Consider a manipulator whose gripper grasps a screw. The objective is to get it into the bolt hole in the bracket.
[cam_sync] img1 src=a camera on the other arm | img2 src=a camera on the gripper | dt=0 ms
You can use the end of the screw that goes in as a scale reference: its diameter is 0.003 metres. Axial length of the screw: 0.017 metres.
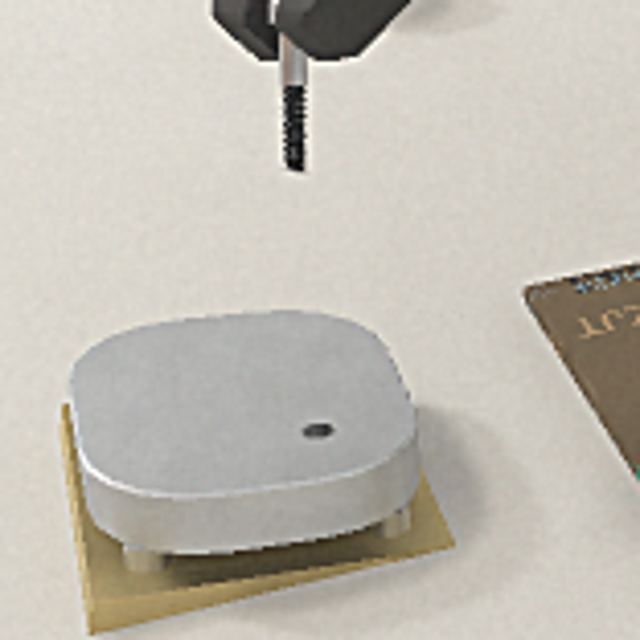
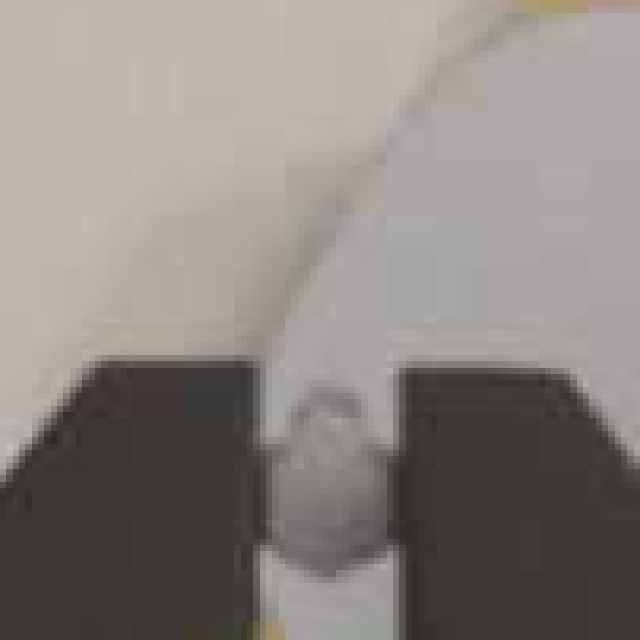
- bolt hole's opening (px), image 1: (318, 430)
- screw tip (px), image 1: (295, 172)
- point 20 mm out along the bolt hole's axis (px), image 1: (303, 269)
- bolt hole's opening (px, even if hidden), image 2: (445, 477)
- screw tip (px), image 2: (330, 422)
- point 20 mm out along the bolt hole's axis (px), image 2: (340, 412)
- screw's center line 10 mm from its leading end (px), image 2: (329, 465)
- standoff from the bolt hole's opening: 30.0 mm
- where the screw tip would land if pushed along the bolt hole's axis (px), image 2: (489, 518)
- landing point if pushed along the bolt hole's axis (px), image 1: (317, 419)

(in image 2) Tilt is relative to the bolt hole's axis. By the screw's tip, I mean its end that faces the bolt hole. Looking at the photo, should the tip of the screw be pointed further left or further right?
It should be pointed further right.

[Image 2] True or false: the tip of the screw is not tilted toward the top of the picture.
False

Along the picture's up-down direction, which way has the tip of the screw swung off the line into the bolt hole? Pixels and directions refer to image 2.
Upward

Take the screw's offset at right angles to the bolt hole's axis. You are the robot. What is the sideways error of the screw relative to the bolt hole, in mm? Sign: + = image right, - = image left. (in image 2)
+2.1 mm

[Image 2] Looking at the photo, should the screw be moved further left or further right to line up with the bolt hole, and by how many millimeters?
Further left, 2.1 mm

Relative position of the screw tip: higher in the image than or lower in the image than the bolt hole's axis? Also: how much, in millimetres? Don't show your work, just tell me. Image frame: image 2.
1.9 mm lower

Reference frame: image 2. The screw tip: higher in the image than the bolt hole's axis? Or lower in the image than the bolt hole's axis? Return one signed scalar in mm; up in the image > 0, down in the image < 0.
-1.9
